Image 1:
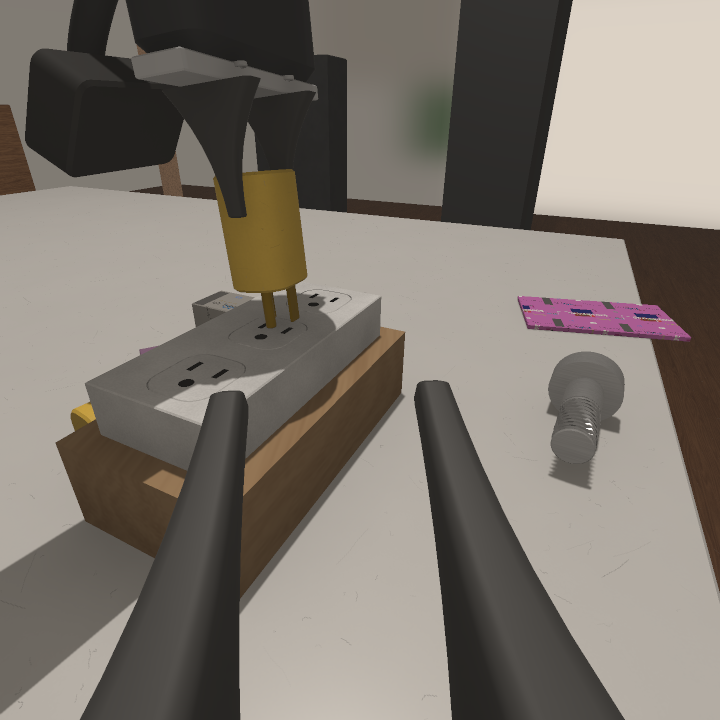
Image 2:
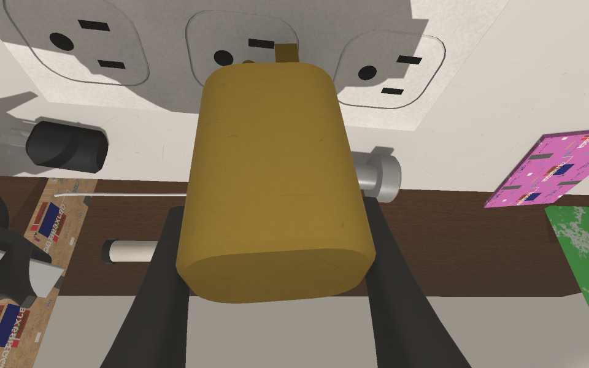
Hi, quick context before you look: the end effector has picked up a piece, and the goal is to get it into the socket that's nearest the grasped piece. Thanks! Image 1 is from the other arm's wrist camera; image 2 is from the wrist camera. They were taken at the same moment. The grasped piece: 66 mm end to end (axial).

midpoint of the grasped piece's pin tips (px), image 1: (278, 323)
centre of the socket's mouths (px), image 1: (268, 331)
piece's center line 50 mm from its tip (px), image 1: (260, 211)
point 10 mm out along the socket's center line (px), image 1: (266, 311)
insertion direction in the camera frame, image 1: [-0.01, 0.88, 0.47]
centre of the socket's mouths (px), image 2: (243, 60)
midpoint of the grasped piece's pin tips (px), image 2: (268, 65)
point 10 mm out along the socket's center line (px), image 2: (241, 84)
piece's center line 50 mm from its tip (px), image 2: (275, 205)
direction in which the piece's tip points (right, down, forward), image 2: [-0.08, -0.80, 0.59]
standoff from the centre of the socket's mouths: 1 mm
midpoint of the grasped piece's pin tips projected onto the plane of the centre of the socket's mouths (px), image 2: (268, 62)
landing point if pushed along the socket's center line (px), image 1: (278, 325)
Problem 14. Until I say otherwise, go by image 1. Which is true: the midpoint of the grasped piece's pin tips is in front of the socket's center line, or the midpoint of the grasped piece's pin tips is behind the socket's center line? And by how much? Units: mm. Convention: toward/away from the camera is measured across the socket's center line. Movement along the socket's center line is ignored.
behind, 6 mm
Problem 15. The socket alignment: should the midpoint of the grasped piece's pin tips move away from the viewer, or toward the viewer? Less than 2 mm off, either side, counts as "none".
toward
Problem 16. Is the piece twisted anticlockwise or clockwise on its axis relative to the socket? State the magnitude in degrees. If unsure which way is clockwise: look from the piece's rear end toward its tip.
anticlockwise, 6 deg
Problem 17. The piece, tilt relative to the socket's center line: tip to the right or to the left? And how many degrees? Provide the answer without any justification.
right, 4 deg
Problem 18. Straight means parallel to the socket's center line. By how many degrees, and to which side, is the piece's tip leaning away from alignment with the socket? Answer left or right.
4 degrees, right
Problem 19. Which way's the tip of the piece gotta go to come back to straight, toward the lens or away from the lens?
Away
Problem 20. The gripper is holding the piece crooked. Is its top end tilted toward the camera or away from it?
away
